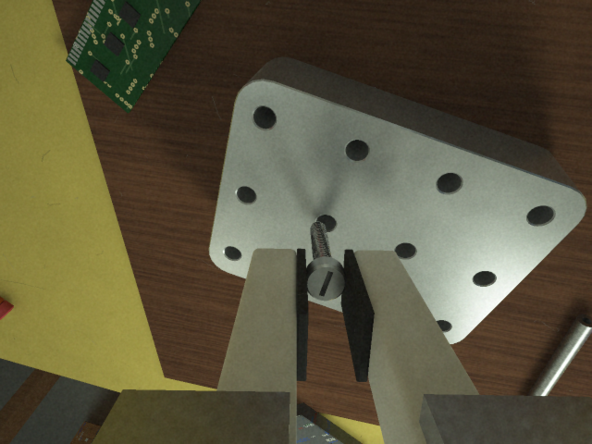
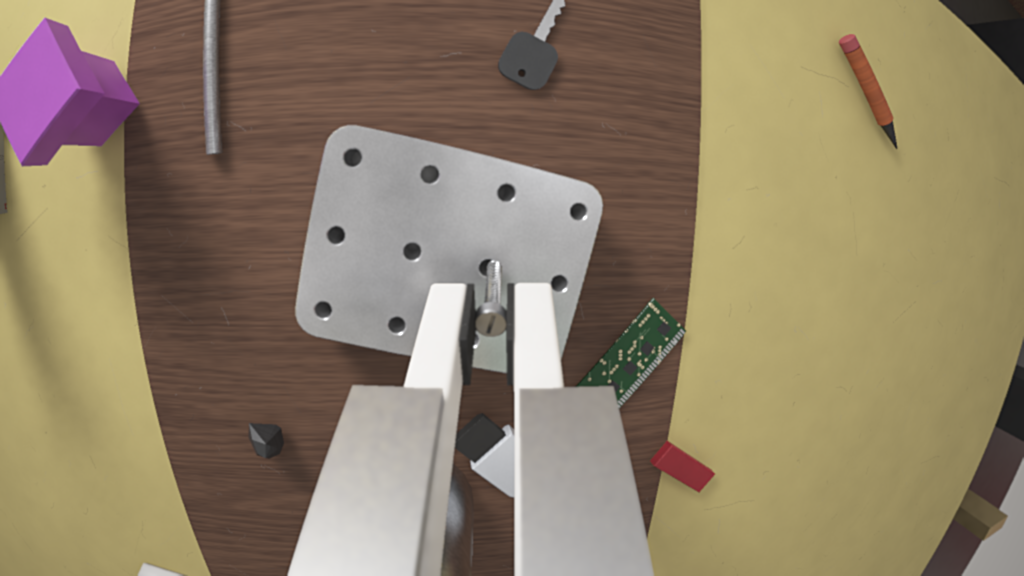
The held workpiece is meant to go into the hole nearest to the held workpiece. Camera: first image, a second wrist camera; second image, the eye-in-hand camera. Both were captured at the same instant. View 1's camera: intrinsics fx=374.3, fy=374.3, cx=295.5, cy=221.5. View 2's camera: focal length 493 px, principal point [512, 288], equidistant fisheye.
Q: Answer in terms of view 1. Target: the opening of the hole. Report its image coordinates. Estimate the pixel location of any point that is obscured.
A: [325, 223]
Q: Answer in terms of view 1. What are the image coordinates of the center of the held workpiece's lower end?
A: [317, 228]
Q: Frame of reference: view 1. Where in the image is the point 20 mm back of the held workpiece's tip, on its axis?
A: [321, 250]
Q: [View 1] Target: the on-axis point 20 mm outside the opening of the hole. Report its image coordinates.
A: [318, 258]
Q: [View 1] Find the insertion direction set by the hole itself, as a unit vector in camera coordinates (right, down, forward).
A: [0.19, -0.59, 0.79]
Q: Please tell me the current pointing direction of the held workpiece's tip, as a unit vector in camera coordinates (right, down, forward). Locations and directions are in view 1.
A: [0.00, -0.34, 0.94]
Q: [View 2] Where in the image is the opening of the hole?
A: [487, 268]
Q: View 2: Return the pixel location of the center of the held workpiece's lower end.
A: [494, 266]
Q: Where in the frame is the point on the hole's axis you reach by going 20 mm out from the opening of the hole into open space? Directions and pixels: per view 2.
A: [494, 278]
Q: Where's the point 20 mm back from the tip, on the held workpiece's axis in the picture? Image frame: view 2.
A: [493, 291]
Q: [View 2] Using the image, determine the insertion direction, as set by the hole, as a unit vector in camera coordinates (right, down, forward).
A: [-0.18, -0.23, 0.96]
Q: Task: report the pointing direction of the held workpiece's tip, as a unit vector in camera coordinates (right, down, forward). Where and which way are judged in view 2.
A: [0.00, -0.51, 0.86]
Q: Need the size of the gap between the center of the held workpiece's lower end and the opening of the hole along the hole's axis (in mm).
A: 2.5
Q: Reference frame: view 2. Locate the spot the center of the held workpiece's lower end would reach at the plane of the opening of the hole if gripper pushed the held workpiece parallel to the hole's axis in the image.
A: [494, 265]
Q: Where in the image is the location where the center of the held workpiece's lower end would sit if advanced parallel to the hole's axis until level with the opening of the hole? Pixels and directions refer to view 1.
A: [318, 224]
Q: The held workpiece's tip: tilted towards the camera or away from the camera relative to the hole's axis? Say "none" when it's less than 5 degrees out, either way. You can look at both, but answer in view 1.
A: Away
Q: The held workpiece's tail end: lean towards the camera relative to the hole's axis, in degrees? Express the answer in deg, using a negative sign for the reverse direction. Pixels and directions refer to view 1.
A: 18
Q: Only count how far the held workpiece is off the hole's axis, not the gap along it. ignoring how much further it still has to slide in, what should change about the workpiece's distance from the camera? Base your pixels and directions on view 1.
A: make it closer
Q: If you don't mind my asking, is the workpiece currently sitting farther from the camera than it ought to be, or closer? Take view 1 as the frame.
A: farther
